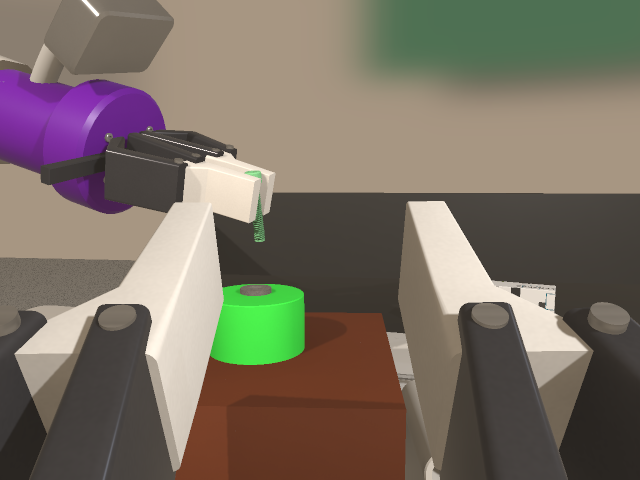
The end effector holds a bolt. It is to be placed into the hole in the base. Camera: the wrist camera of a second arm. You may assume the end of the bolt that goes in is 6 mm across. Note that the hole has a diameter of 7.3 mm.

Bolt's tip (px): (260, 240)
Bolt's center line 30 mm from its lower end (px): (254, 187)
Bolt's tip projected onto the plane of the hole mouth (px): (260, 288)
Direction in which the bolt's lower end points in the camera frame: [0.07, 0.95, 0.29]
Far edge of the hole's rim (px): (255, 286)
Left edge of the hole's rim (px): (249, 287)
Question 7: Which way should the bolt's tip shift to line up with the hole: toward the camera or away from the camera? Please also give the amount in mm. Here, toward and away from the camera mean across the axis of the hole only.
Unclear from this view: somewhere between 8.0 mm toward and 4.0 mm away. A closer look or another angle would help.
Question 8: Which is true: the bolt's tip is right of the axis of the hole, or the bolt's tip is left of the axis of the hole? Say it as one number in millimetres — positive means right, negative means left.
2.8
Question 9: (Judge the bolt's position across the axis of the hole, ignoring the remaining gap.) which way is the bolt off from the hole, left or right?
right
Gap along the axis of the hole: 26.9 mm
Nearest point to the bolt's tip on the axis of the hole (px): (254, 240)
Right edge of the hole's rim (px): (262, 287)
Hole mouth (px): (255, 287)
